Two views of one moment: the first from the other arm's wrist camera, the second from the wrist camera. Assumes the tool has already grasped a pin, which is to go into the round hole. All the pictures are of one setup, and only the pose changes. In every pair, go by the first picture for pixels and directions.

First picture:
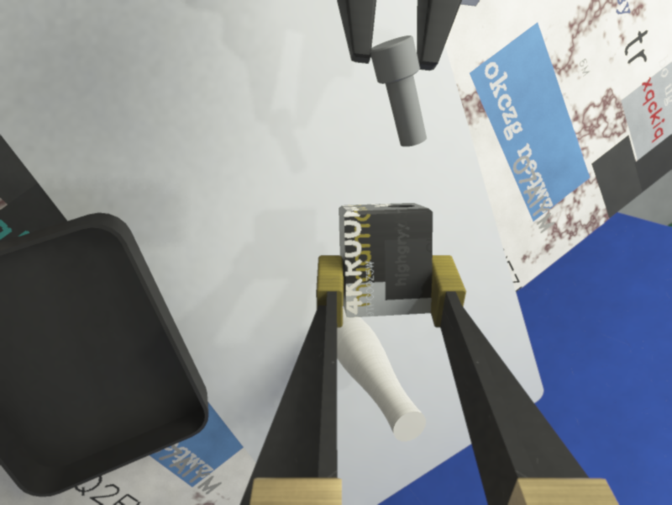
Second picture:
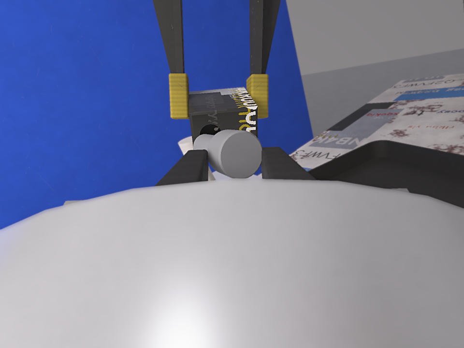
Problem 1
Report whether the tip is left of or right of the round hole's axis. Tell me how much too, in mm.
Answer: right, 4 mm

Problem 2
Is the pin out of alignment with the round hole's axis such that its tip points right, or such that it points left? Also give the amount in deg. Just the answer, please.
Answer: right, 13 degrees

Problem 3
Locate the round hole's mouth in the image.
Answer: (401, 206)

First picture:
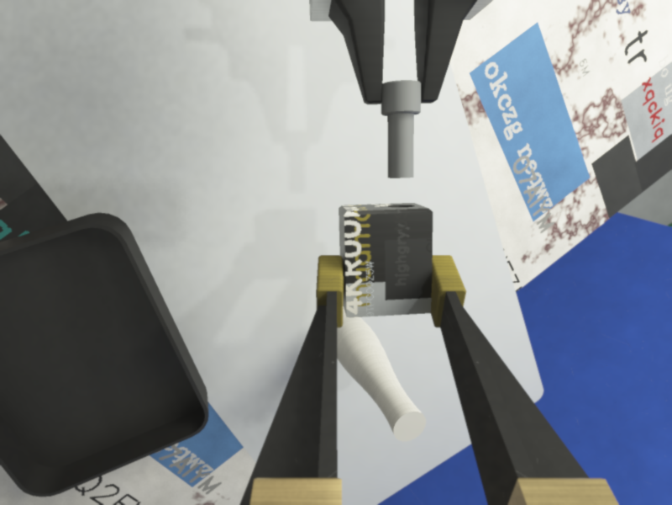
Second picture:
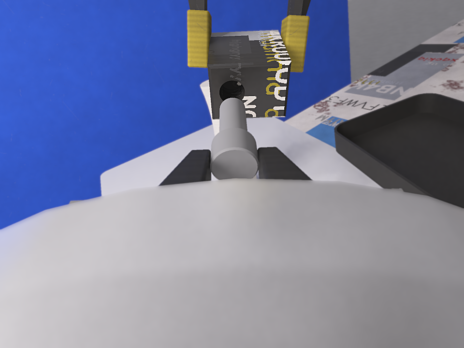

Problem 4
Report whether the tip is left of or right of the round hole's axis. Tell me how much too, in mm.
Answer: 0 mm

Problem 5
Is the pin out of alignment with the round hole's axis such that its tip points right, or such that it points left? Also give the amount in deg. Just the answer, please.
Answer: 0 degrees

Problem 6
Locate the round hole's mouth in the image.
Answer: (401, 206)

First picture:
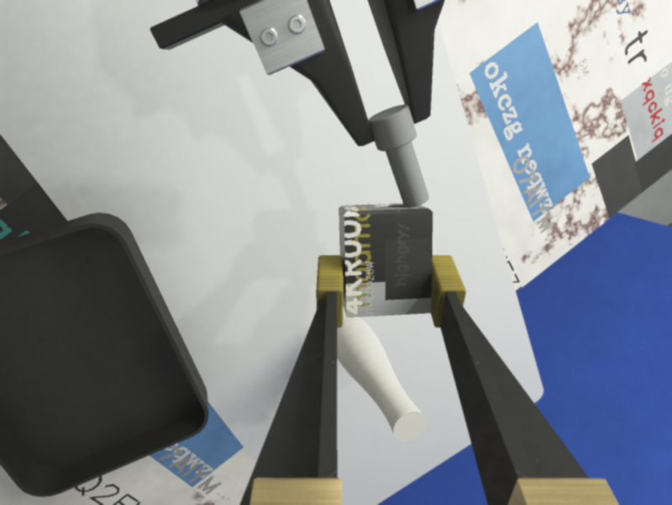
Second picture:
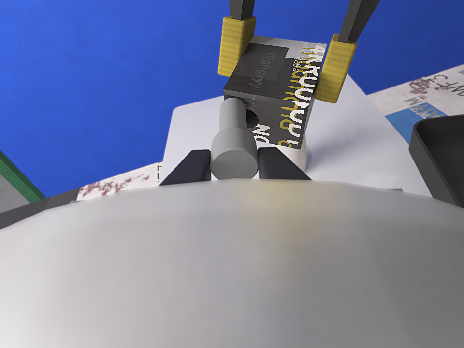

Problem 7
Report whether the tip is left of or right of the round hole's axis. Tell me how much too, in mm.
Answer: right, 5 mm

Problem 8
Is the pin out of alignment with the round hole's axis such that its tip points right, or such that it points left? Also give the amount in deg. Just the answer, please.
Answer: right, 17 degrees

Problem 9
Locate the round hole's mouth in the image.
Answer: (401, 206)

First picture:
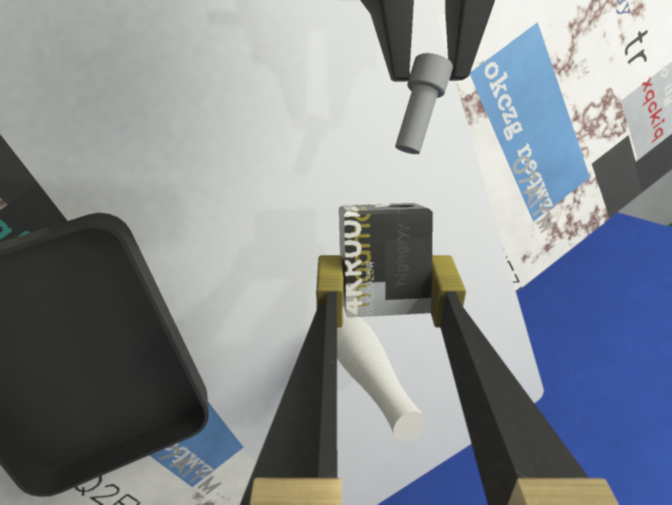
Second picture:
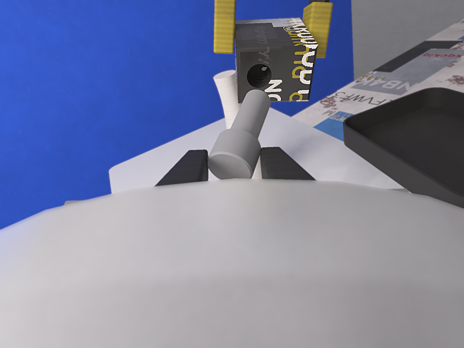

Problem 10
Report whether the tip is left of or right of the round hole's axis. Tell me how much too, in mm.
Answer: right, 2 mm

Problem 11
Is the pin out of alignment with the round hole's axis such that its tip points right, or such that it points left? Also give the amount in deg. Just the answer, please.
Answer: left, 17 degrees

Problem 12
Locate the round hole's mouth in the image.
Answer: (401, 206)
